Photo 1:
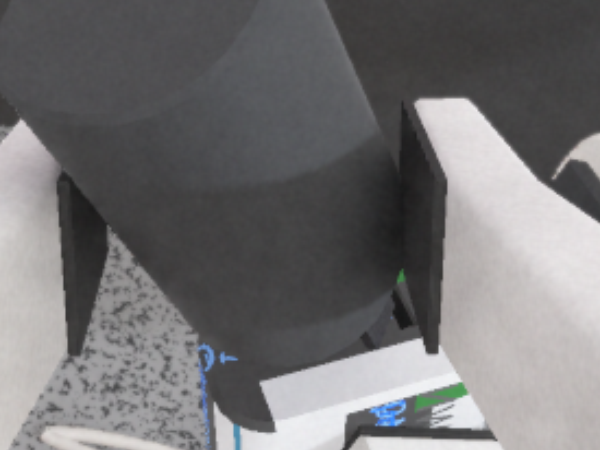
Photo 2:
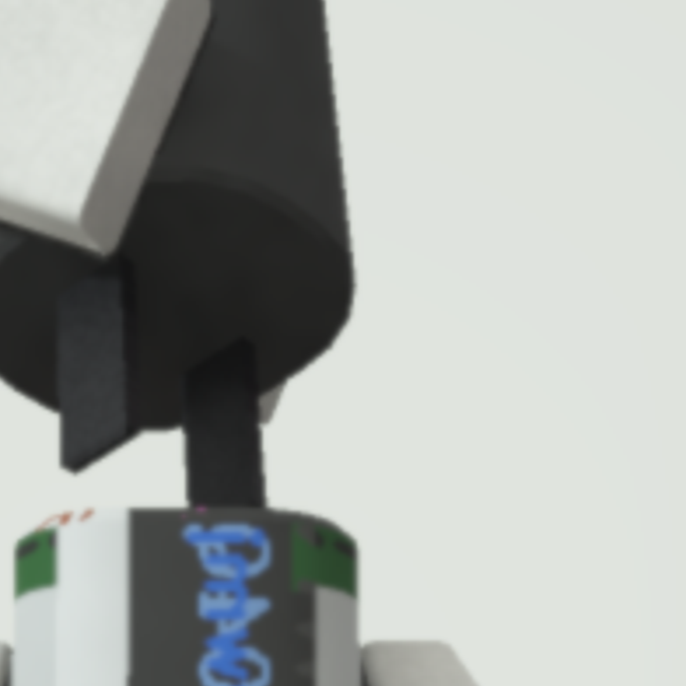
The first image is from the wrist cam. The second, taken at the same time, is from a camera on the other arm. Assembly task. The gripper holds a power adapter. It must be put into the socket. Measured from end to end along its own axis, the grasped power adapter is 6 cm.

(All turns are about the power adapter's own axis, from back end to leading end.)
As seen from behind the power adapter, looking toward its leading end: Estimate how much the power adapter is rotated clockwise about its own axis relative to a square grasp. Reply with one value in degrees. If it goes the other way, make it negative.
24.4
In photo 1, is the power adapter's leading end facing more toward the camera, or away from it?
away
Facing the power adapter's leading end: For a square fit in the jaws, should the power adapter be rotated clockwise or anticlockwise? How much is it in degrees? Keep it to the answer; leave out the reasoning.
clockwise, 24.4 deg
